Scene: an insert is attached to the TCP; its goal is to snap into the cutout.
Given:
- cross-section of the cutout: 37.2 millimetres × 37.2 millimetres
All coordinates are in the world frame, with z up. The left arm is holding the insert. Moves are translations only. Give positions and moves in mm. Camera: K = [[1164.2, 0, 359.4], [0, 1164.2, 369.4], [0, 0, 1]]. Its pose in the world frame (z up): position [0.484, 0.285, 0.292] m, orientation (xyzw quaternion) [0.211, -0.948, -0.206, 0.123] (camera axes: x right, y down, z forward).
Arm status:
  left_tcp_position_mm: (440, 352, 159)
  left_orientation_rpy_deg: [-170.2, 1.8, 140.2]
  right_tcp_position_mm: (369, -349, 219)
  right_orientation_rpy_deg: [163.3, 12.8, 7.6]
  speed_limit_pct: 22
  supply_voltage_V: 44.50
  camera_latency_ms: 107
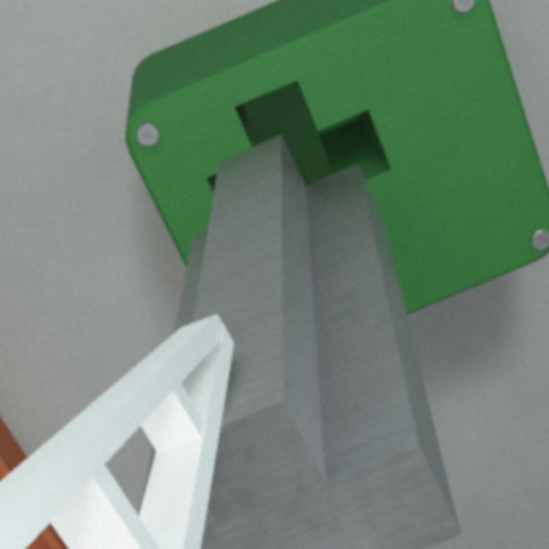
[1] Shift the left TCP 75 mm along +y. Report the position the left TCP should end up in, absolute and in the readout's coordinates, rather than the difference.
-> (440, 427, 159)
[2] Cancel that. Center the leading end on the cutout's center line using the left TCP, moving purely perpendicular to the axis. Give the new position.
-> (439, 344, 159)
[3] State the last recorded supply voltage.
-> 44.50 V
